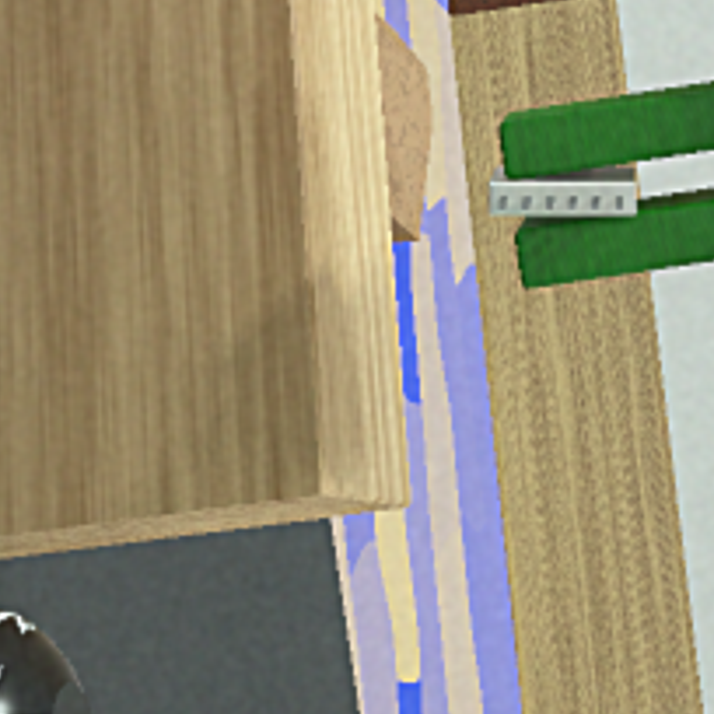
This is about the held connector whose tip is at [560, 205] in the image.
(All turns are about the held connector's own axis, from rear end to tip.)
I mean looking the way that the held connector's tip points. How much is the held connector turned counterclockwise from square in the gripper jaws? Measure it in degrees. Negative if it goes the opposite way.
8.7
